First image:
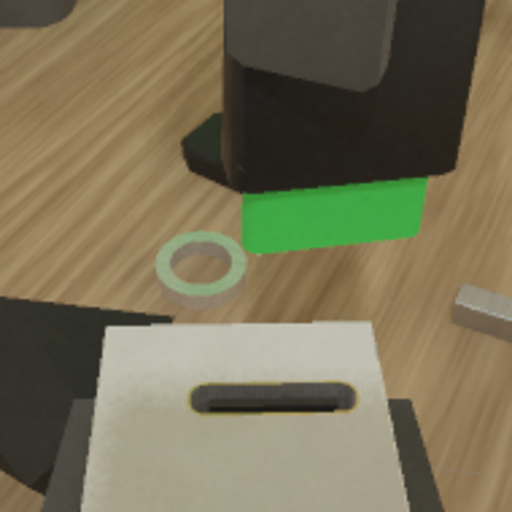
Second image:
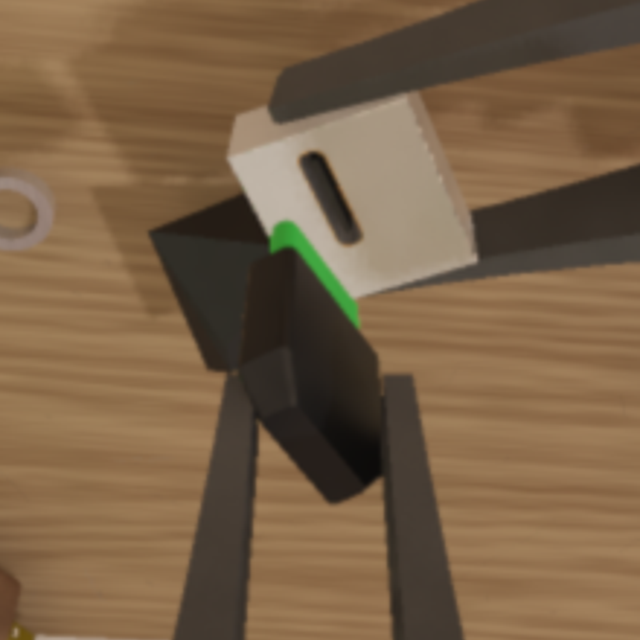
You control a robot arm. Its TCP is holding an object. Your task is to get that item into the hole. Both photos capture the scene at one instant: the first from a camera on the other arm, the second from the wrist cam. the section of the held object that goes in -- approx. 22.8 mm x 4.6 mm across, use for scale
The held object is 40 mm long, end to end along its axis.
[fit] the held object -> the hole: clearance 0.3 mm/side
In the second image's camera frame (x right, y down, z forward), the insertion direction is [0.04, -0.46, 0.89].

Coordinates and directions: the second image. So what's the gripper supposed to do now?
Swing the object's tail end 2° left and 2° to the far side, pivoting on its tip. Twist it 9° clockwise, as seen from its tail end. Shift the object 2.0 mm right and 6.3 mm to the far side. Then slide it straight in.
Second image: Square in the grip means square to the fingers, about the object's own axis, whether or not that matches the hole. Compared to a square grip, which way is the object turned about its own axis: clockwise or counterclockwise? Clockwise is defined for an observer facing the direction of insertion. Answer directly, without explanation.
counterclockwise
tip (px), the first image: [331, 234]
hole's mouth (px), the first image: [273, 398]
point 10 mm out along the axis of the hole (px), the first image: [274, 345]
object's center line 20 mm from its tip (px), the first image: [344, 100]
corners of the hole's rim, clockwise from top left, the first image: [190, 385], [353, 382], [358, 411], [189, 414]
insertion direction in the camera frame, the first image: [0.00, 0.87, 0.49]
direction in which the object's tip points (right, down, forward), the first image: [-0.03, 0.85, 0.53]
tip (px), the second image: [315, 269]
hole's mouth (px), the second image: [331, 199]
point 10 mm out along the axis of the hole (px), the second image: [329, 230]
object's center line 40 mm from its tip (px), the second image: [313, 454]
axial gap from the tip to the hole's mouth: 29.4 mm
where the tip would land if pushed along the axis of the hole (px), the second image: [322, 171]
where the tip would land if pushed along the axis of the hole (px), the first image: [321, 402]
